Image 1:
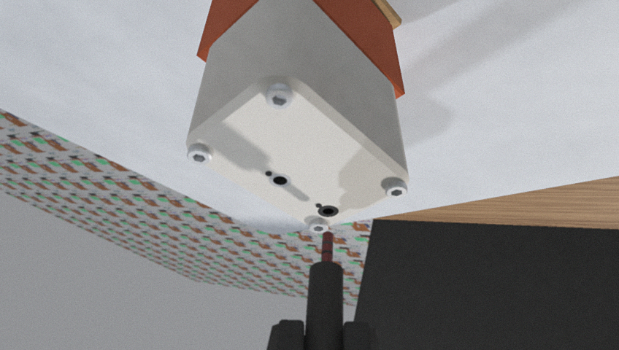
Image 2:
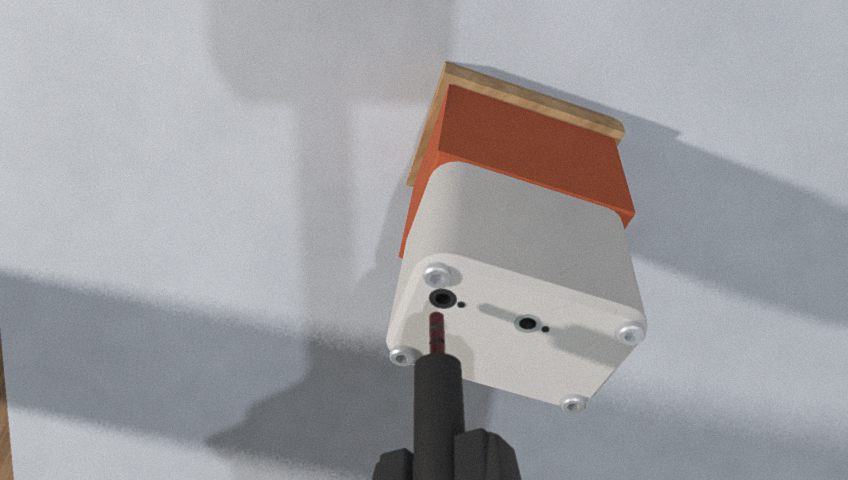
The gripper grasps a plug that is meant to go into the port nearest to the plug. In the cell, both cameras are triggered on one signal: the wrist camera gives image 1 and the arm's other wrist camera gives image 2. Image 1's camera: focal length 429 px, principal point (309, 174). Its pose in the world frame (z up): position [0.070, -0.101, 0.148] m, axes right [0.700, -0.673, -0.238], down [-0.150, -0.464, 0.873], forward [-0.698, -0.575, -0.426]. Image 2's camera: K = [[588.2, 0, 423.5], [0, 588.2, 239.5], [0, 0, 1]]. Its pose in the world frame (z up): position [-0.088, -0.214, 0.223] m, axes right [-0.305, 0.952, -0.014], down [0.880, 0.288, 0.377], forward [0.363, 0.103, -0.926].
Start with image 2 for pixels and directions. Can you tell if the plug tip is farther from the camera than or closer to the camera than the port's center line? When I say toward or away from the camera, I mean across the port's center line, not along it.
closer
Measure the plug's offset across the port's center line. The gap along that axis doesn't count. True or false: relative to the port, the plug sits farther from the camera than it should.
False
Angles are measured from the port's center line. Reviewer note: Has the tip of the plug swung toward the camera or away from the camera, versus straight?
The tip has swung 4° toward the camera.
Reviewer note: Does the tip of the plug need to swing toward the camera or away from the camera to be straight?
The tip needs to swing 4° away from the camera.
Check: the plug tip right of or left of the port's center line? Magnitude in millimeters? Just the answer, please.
1.0 mm left
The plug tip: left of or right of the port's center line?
left
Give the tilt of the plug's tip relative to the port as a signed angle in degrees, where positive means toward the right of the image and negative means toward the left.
-7°
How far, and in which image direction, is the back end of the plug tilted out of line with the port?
7° to the right
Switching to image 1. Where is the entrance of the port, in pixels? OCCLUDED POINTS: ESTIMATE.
(328, 211)
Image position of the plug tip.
(327, 233)
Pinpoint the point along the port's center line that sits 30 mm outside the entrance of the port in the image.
(330, 299)
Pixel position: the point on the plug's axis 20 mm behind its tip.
(325, 288)
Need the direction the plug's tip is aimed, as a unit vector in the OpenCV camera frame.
[0.06, -0.69, 0.72]
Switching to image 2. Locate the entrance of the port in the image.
(442, 298)
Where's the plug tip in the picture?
(436, 314)
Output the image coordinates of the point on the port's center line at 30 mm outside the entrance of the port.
(430, 403)
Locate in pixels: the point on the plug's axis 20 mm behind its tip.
(438, 391)
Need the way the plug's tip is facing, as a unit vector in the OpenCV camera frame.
[0.00, -0.70, 0.72]
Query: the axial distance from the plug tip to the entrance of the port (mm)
7.2
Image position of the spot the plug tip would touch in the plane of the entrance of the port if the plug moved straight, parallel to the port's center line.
(439, 293)
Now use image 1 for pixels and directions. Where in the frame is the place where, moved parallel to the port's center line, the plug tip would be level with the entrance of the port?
(327, 214)
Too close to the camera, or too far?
Too far.
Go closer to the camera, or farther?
Closer.
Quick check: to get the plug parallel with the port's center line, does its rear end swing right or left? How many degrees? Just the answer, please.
3 degrees right
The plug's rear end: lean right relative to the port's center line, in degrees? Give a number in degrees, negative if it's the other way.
-3
